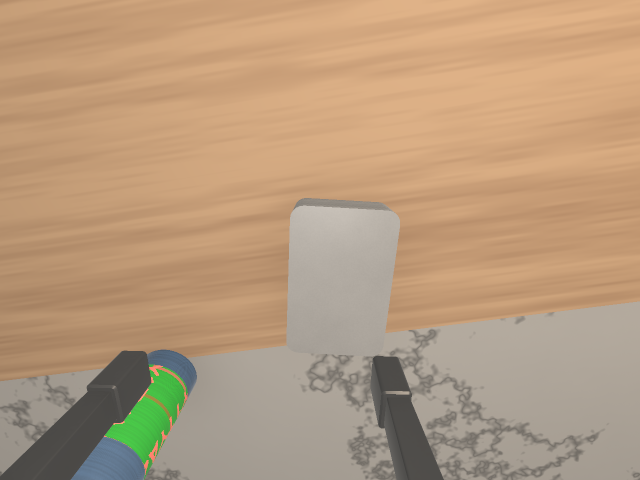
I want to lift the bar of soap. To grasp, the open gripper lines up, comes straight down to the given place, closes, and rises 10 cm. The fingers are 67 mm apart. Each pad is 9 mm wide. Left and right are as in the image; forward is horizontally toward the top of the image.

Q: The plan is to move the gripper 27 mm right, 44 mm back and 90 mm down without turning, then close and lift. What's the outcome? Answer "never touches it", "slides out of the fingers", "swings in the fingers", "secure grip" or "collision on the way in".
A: secure grip

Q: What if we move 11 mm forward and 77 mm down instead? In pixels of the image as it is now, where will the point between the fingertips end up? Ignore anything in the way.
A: [287, 252]

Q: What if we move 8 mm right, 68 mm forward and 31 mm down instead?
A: [291, 138]

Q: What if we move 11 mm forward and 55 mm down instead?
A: [282, 266]

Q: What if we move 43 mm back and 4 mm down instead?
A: [269, 463]

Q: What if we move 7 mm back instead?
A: [262, 388]

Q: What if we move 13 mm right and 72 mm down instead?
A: [311, 275]

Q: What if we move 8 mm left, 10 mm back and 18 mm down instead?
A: [251, 359]

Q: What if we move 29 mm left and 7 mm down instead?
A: [176, 355]
